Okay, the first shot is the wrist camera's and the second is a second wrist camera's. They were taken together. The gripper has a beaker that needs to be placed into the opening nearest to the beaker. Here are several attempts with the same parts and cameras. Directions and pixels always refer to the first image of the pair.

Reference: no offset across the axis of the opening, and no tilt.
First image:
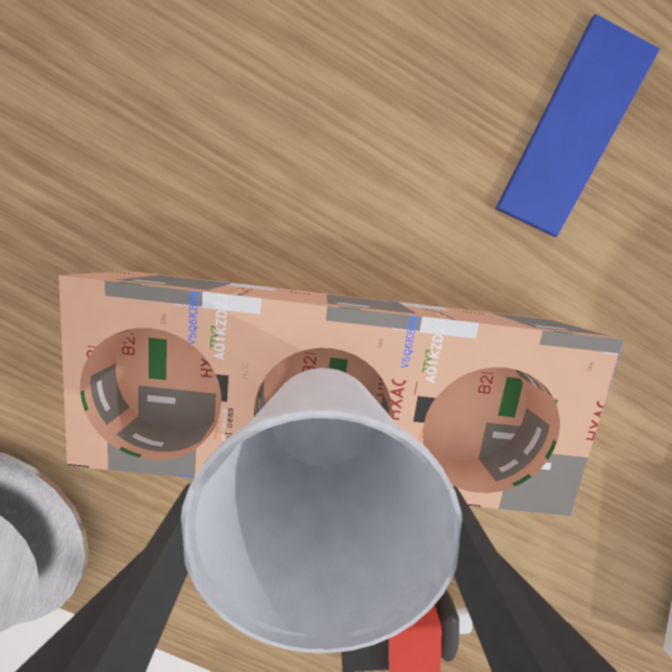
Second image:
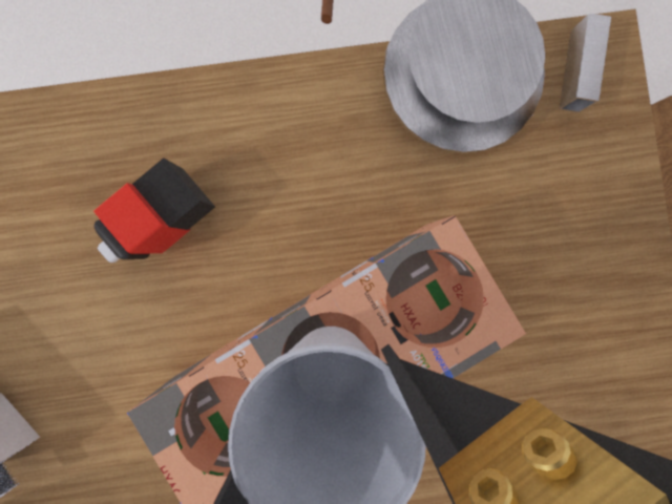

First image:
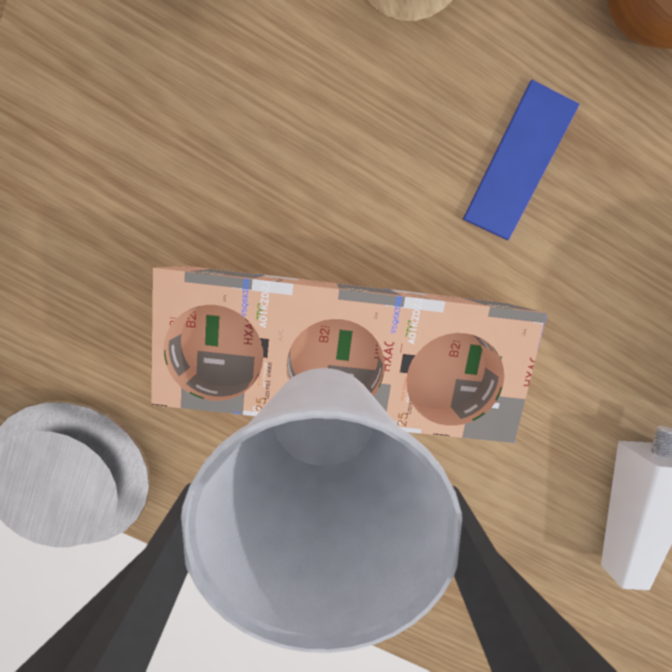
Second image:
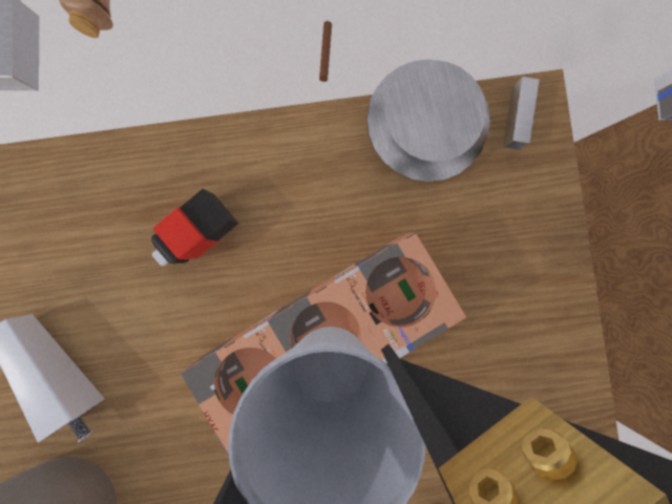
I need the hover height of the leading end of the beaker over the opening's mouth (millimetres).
60
